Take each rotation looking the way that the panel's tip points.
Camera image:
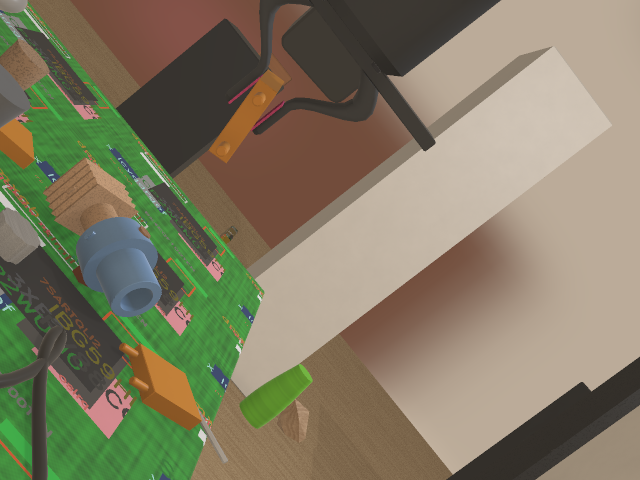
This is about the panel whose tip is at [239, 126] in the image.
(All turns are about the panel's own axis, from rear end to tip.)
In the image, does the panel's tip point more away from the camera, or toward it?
toward

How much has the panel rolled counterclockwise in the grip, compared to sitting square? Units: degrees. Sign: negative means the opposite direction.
-15
